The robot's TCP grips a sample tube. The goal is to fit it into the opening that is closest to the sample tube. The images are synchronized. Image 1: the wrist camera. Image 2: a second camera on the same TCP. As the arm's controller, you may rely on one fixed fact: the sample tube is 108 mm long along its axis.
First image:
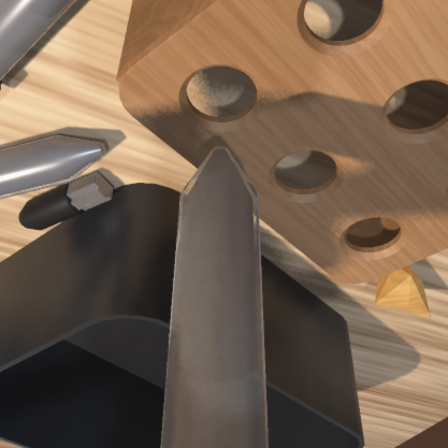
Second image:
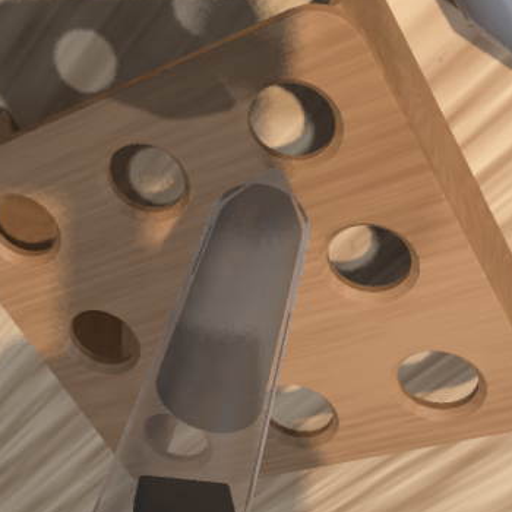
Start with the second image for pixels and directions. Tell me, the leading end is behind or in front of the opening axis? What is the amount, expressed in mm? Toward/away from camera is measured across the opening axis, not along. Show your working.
The second image: leading end at (274, 178), opening at (289, 126)
The first image: leading end at (220, 152), opening at (221, 99)
Let g be the gap along the axis, d the offset away from the second image's camera, and s the offset to the right in the second image
s ≈ 0.1 mm
In the second image it looks 11.0 mm out along the axis: 0.5 g + 0.86 d = 11.0
In the first image it looks 13.6 mm out along the axis: 0.62 g + 0.01 d - 0.78 s = 13.6
Solving: g = 22.1 mm, d = 0.0 mm
=> 0.0 mm
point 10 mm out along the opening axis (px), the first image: (221, 122)
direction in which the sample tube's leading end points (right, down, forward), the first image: [0.00, -0.72, 0.69]
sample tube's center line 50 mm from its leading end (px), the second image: (222, 347)
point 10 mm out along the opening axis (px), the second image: (283, 148)
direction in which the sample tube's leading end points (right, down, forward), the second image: [0.25, -0.48, 0.84]
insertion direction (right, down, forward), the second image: [0.25, -0.48, 0.84]
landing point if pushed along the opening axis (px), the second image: (290, 126)
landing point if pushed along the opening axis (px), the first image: (221, 99)
